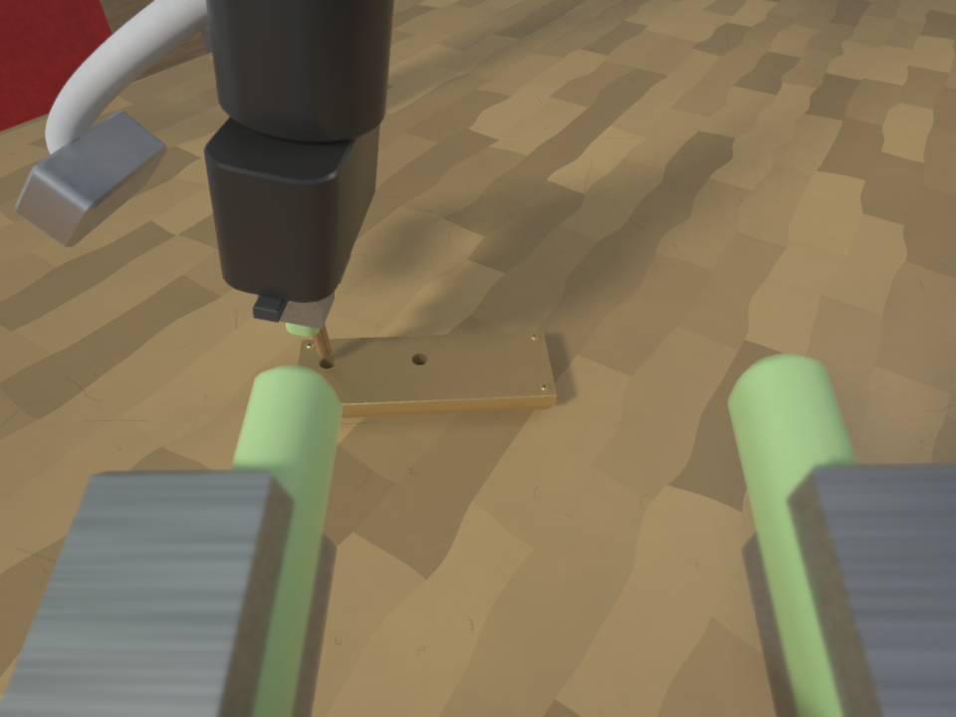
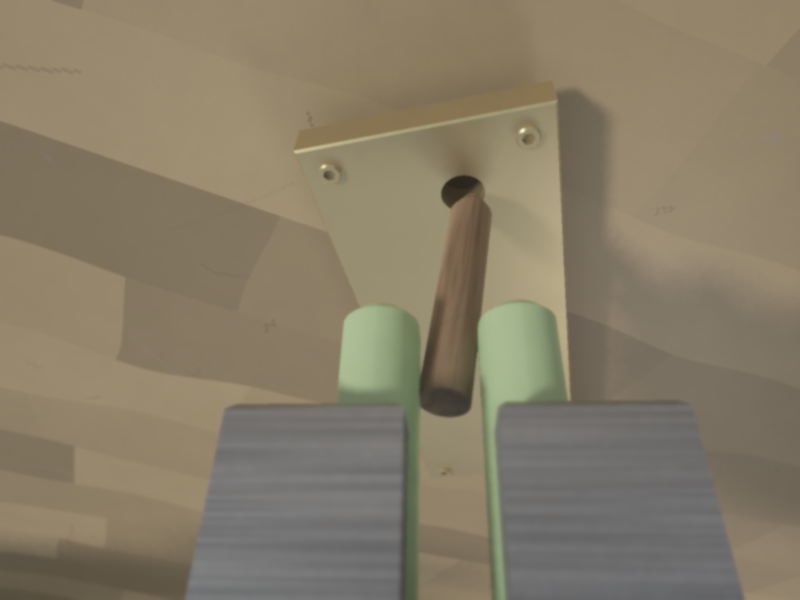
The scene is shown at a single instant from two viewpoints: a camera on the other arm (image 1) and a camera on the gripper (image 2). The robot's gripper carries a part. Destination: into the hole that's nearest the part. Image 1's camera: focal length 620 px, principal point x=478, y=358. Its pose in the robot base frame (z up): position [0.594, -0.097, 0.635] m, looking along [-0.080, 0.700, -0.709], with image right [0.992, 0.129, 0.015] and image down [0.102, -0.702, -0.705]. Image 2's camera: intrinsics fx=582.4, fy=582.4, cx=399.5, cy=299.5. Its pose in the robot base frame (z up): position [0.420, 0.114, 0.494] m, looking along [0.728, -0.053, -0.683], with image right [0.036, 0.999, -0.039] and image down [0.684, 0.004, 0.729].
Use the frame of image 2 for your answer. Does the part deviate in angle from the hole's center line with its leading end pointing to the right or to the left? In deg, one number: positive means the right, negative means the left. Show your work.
Leading end at x=473, y=199
30 mm back along its center line: x=456, y=317
If it were straight, that would be at x=482, y=316
The difference has a component of 25.9 px to the left
At about 6.39 px/mm, that's 25.9 / 6.39 = 4.1 mm
Its back end leans asin(4.1 / 30) = 8° that way, so its leading end points to the right
=> +8
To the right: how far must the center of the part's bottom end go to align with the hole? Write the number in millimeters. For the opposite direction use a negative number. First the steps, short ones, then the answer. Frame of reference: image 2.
Leading end at x=473, y=199, hole at x=462, y=193
Gap along the axis ≈ 2.5 mm
Pushed straight in, it lands at x=472, y=191
Its miss has a component of 9.8 px to the right
Scale that way ≈ 5.16 px/mm
Offset = 9.8 / 5.16 = 1.9 mm
=> -1.9
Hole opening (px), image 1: x=327, y=362
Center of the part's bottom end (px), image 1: x=326, y=356
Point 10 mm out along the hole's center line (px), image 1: x=324, y=349
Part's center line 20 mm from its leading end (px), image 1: x=319, y=332
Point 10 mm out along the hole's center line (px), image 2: x=464, y=226
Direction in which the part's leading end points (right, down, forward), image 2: [0.17, -0.73, 0.66]
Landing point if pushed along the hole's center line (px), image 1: x=327, y=360
